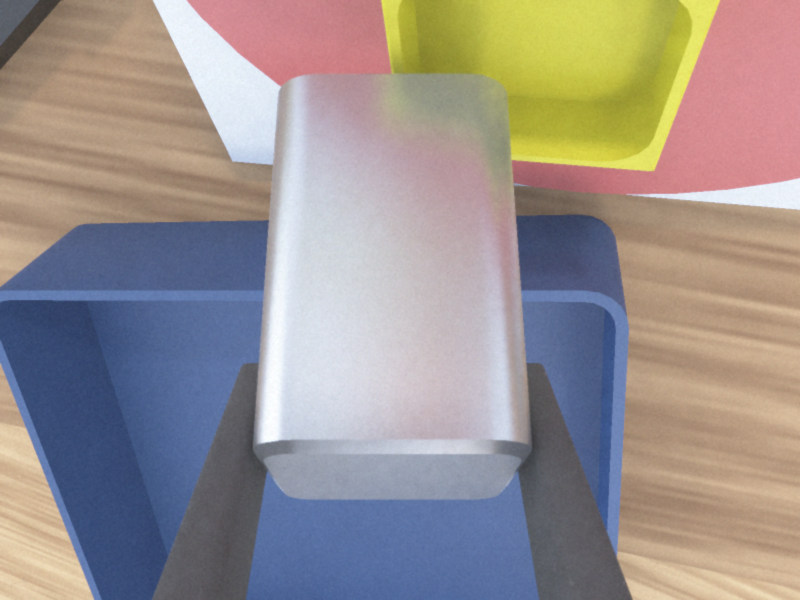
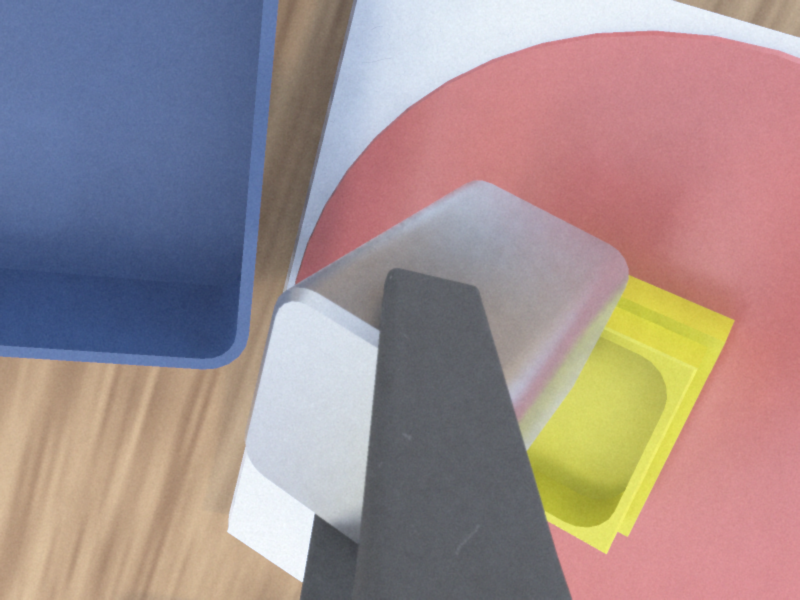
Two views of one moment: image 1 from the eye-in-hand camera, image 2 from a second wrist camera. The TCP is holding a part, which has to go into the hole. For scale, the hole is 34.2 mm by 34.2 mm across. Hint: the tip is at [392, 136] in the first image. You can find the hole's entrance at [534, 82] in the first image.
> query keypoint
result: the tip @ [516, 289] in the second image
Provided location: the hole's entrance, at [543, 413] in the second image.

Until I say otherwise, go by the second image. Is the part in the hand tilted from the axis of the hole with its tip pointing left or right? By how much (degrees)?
Right, 2°
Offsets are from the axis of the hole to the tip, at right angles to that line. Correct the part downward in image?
Yes
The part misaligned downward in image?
No
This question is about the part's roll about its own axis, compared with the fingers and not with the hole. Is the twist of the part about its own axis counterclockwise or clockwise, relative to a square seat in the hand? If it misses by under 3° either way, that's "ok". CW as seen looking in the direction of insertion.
ok
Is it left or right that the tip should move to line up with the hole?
Right
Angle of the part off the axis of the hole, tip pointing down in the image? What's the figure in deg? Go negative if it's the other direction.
-9
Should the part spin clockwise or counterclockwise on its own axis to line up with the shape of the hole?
Counterclockwise
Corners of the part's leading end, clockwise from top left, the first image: [283, 73], [501, 73], [479, 187], [305, 187]
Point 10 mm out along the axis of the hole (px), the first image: [527, 147]
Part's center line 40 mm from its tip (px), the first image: [392, 405]
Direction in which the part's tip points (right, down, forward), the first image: [0.00, -0.92, 0.40]
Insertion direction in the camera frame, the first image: [0.15, -0.91, 0.38]
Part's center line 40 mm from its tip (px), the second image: [393, 406]
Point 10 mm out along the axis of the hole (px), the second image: [523, 435]
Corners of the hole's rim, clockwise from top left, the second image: [486, 283], [681, 373], [599, 541], [429, 446]
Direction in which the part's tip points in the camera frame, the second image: [0.51, -0.37, 0.78]
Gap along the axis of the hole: 2.5 mm
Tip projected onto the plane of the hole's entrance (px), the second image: [522, 286]
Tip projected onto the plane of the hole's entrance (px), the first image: [395, 122]
